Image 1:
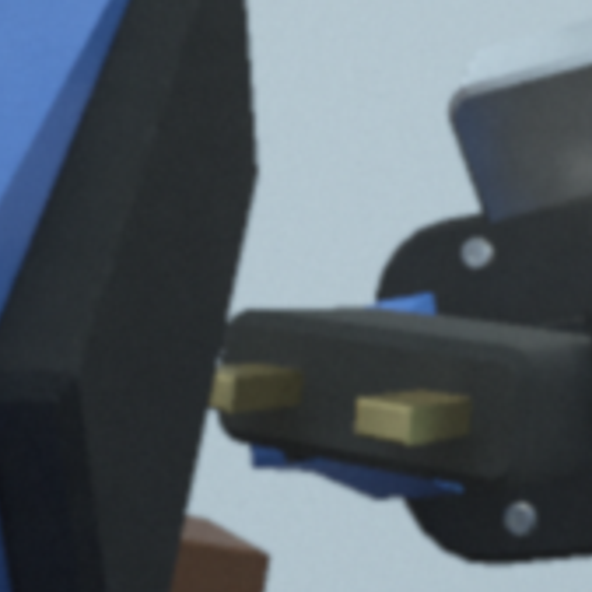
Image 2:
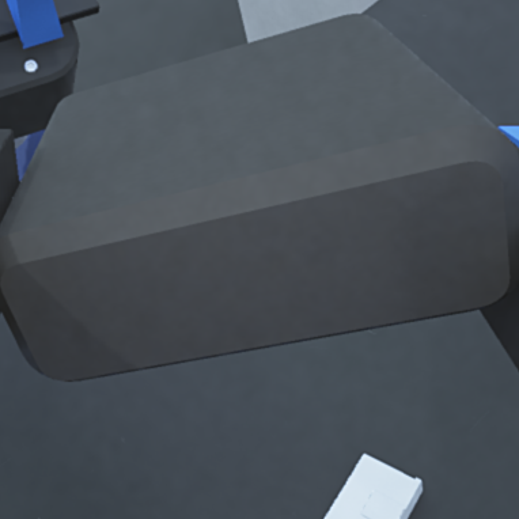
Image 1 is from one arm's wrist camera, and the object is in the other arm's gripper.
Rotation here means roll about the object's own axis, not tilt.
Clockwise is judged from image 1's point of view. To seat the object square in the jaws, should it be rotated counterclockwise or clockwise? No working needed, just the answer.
counterclockwise
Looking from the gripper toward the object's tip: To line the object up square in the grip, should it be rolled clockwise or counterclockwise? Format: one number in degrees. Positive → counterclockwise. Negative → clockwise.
-16
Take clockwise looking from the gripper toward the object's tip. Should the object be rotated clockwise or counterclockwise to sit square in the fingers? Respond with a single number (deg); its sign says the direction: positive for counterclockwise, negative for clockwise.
-16
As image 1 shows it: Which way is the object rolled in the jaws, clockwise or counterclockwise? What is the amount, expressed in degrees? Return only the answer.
16° clockwise
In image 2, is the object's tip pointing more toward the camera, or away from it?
away
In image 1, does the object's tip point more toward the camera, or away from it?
toward
